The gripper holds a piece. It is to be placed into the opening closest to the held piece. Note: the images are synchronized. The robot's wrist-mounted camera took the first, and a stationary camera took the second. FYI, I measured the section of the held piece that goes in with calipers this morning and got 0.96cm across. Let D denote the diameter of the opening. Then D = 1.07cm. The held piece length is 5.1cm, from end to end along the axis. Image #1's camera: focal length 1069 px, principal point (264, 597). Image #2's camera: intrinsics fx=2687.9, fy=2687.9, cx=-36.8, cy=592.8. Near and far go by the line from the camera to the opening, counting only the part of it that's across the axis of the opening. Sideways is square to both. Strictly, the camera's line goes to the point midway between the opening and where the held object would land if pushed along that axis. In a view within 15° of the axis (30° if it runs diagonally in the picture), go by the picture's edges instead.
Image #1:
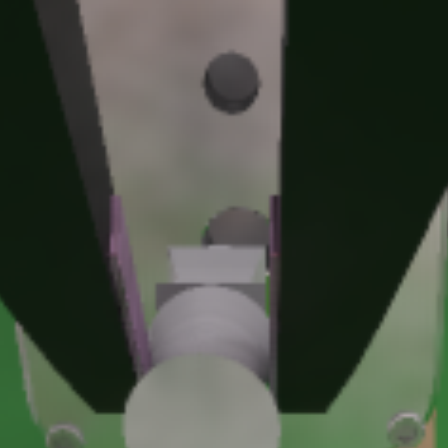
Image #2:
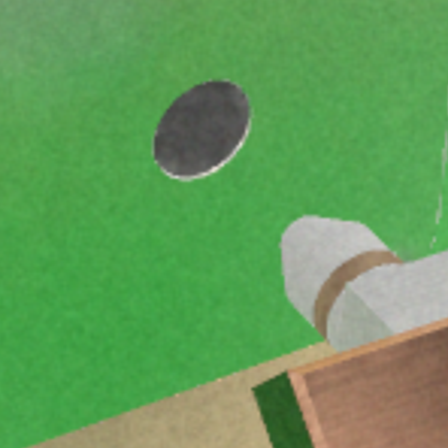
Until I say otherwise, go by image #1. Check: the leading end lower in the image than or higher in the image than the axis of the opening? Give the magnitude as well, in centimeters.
Higher, 0.2 cm
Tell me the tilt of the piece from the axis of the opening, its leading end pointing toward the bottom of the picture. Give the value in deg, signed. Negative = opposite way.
0
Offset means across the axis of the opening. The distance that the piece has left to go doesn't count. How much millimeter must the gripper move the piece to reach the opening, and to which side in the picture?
2 mm to the right
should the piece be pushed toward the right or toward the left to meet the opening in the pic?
toward the right
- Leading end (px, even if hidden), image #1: (222, 274)
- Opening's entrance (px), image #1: (239, 247)
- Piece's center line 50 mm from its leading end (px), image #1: (202, 425)
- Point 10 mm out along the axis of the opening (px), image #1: (237, 265)
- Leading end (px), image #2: (301, 236)
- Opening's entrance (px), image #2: (202, 130)
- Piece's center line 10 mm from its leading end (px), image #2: (359, 296)
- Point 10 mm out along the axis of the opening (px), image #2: (254, 183)
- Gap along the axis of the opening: 2.1 cm
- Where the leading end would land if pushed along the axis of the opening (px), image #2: (188, 120)
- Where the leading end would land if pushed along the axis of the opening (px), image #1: (227, 235)
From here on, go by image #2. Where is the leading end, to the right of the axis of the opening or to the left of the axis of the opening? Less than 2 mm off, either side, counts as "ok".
ok
